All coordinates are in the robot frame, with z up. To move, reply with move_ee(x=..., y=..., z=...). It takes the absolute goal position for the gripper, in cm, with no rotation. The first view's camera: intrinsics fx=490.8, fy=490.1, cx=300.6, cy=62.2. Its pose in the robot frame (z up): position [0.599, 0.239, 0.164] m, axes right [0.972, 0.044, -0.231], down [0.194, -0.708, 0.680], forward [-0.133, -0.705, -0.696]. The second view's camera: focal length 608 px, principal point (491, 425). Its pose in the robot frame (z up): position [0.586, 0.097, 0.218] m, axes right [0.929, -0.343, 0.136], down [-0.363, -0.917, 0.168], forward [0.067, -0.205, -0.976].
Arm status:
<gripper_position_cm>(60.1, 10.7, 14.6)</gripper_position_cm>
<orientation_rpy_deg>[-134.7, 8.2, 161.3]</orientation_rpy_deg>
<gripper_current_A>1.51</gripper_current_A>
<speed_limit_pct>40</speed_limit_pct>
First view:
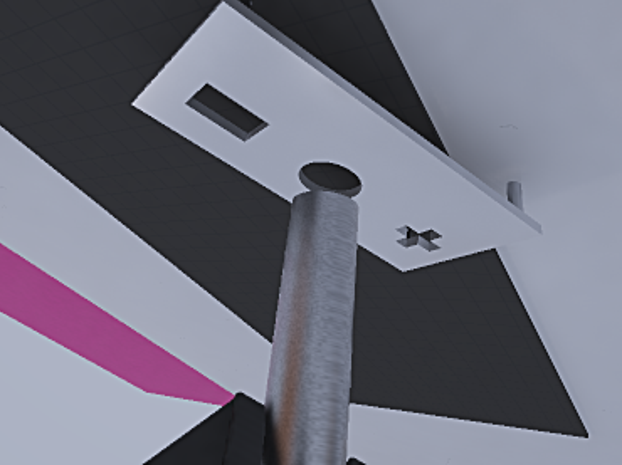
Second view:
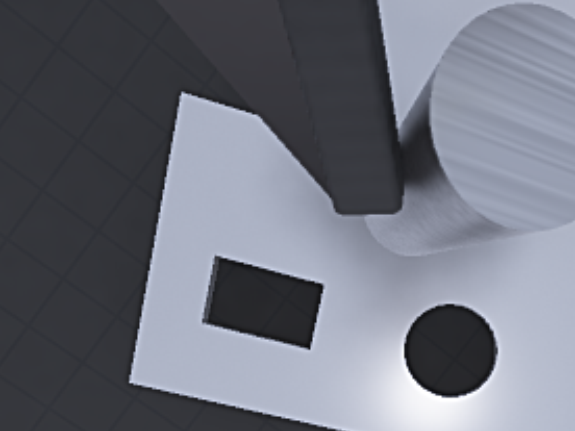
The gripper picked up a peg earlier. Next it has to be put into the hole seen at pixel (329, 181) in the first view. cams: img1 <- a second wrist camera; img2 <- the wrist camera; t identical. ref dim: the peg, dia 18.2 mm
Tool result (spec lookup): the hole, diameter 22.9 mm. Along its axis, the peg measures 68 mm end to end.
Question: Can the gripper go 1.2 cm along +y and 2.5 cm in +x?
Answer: move_ee(x=62.6, y=11.9, z=14.6)
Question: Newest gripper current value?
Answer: 1.51 A
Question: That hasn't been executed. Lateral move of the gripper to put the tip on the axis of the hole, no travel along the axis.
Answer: move_ee(x=60.0, y=7.7, z=14.6)
